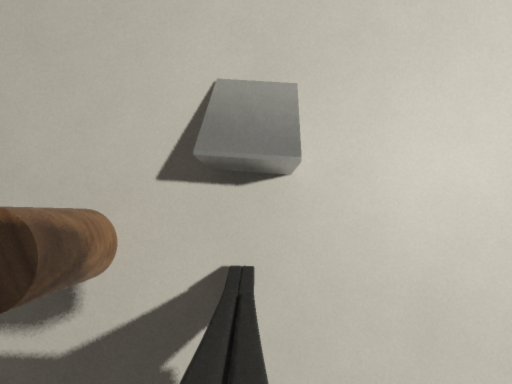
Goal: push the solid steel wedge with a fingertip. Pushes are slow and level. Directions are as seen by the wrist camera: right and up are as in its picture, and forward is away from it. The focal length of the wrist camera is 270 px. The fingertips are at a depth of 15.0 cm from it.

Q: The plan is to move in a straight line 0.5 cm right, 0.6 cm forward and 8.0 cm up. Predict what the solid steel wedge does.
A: It slides along with almost no turn.

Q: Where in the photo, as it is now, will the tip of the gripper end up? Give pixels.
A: [251, 138]

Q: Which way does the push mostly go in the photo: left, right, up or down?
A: up

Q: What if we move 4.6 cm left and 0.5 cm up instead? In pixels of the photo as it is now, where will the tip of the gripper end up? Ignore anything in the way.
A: [158, 272]
